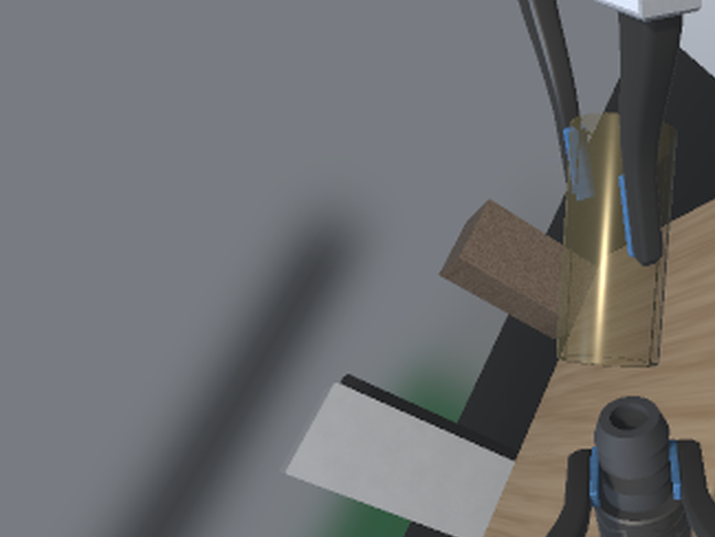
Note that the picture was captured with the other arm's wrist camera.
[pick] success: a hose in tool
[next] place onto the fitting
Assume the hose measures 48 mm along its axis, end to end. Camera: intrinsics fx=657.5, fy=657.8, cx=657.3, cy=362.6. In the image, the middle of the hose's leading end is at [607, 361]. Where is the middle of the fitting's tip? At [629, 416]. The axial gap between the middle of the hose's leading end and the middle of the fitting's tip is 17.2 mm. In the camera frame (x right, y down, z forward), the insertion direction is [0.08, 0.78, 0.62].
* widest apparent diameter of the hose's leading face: 103 px
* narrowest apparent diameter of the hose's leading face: 10 px
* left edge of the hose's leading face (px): [556, 357]
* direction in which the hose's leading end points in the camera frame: [-0.08, 0.99, 0.09]
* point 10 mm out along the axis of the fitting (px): [624, 383]
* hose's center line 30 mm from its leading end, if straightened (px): [586, 233]
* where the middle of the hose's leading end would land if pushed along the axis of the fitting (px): [617, 420]

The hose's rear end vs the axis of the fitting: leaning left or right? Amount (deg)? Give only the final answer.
right, 13 degrees

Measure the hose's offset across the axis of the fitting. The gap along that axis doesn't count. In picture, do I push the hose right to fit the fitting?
Yes

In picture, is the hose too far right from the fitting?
No

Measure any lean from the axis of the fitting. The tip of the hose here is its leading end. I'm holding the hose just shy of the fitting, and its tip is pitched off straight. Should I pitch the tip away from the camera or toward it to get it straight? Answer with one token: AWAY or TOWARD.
AWAY
